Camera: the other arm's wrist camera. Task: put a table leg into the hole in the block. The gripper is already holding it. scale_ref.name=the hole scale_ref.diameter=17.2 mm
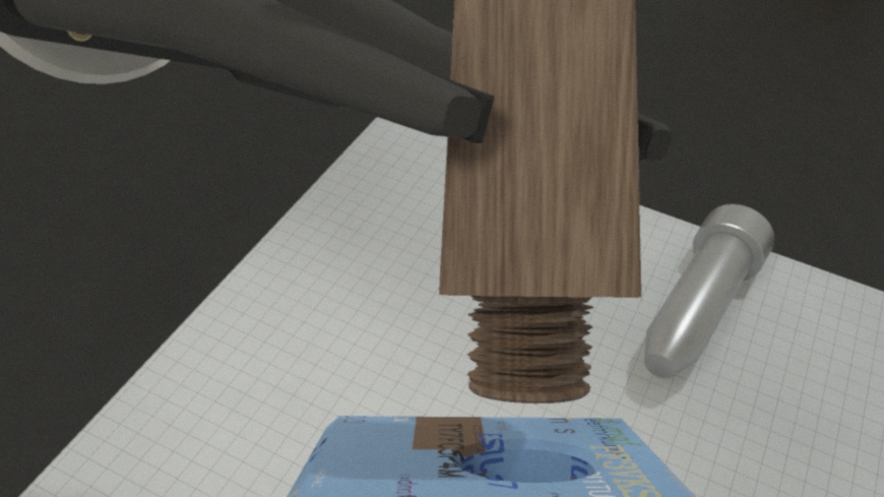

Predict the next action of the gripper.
It's lined up and straight, so push it straight in.
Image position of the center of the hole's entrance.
(527, 458)
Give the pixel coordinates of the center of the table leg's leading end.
(528, 391)
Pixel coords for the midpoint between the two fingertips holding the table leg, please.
(573, 132)
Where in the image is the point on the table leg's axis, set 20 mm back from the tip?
(531, 233)
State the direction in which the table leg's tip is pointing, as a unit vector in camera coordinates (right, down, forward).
[-0.01, 1.00, 0.08]
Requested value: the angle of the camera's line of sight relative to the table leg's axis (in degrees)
79
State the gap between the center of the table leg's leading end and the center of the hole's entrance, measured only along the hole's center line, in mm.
8.8
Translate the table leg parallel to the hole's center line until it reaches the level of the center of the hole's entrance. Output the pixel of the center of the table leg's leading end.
(527, 459)
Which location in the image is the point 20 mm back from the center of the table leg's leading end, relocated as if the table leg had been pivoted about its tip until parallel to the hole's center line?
(531, 233)
